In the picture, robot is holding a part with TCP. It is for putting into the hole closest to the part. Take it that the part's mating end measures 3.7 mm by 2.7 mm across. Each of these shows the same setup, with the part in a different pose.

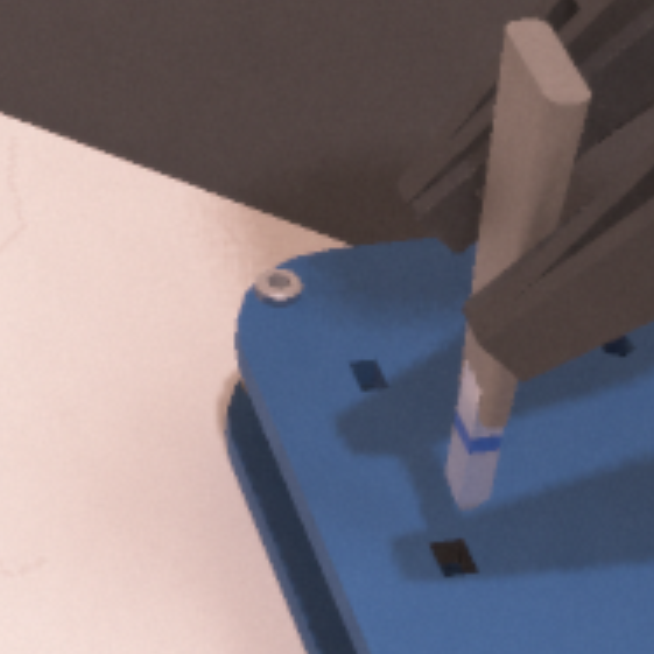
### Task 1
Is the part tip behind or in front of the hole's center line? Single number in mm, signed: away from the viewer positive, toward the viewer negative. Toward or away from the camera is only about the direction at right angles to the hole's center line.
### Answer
0.0
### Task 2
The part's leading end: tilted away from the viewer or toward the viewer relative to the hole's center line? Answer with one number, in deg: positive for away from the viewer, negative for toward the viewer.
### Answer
0
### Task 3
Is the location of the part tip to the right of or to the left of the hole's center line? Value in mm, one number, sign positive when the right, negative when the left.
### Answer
0.0
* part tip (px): (464, 502)
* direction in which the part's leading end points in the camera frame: [-0.10, 0.73, 0.67]

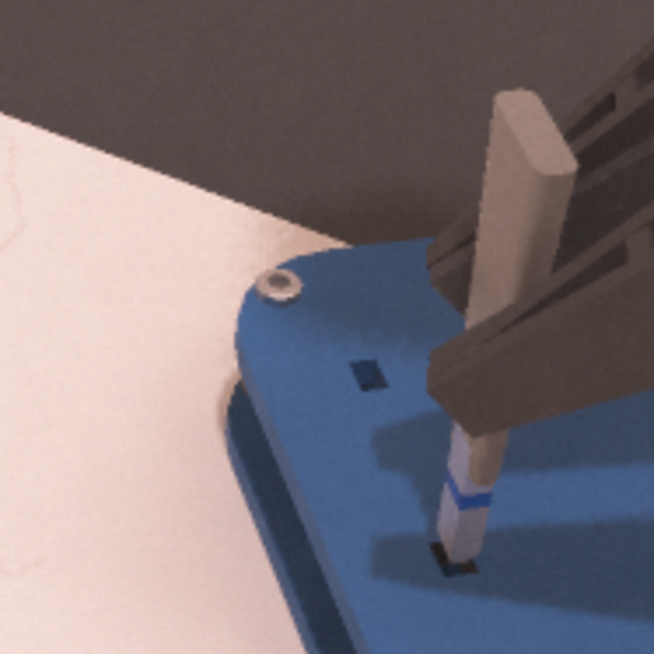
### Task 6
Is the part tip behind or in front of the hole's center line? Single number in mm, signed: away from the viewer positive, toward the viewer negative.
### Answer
0.1
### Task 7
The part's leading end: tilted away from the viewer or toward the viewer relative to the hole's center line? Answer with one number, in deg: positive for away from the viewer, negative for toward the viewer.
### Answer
0
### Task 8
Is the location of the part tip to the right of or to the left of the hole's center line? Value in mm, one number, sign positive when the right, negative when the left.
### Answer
0.1
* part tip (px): (455, 556)
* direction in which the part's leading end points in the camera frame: [-0.10, 0.73, 0.67]

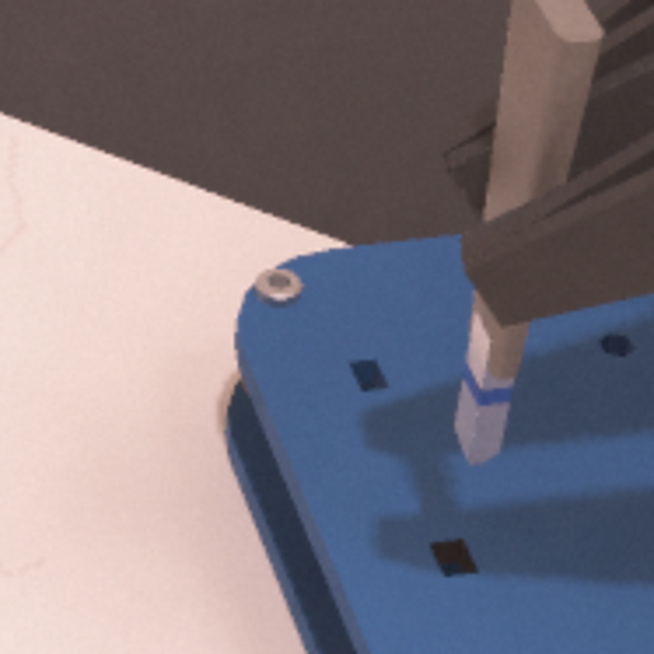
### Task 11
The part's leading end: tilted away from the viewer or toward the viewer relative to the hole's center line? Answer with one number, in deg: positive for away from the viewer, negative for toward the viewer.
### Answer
0
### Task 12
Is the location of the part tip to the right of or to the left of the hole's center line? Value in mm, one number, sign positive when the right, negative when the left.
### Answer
0.1
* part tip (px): (473, 456)
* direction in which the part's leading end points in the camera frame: [-0.10, 0.73, 0.67]

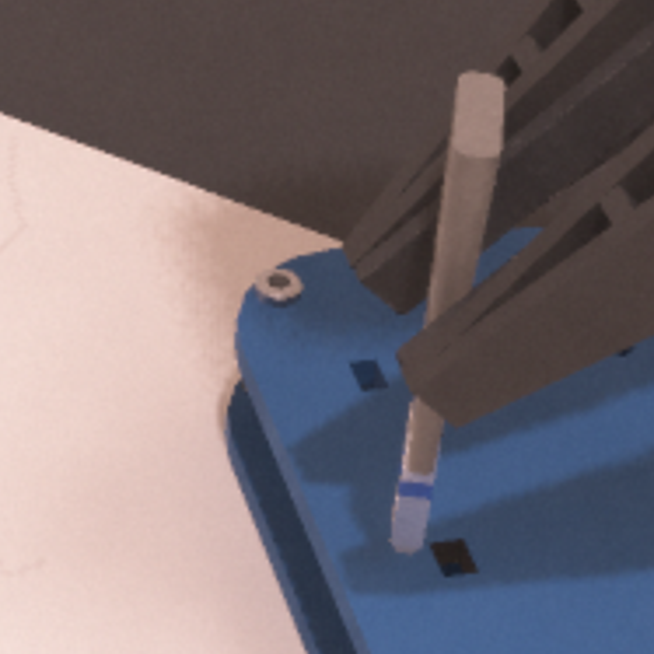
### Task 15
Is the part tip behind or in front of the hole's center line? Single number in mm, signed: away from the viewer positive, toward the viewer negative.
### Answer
-2.1
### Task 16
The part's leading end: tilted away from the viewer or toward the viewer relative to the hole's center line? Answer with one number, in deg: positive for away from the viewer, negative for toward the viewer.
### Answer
0
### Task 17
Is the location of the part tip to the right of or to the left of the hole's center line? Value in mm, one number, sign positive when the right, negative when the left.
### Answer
-4.3
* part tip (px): (404, 546)
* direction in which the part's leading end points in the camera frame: [-0.10, 0.73, 0.67]

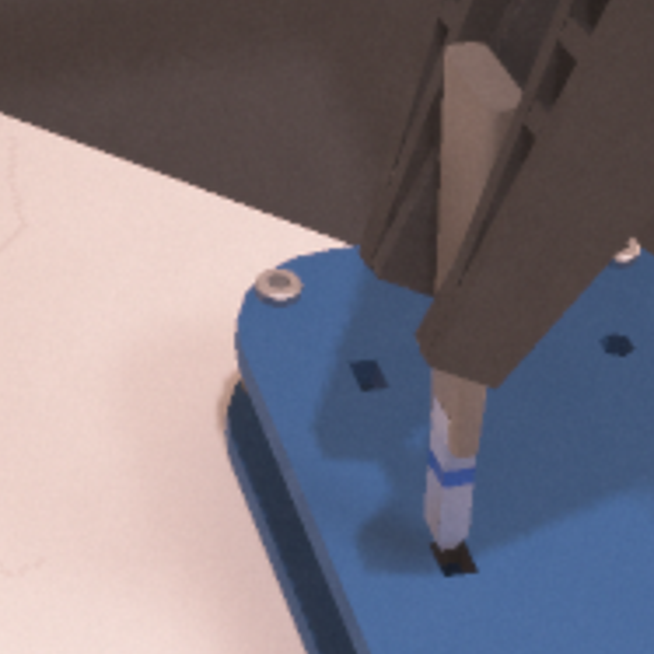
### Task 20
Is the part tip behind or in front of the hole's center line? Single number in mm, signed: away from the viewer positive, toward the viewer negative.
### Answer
-0.5
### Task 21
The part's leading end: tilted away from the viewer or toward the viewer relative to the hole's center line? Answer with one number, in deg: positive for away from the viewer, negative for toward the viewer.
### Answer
-6
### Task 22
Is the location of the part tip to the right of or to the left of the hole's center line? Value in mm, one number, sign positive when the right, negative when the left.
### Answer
-1.0
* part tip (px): (444, 543)
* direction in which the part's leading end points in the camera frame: [-0.04, 0.81, 0.59]
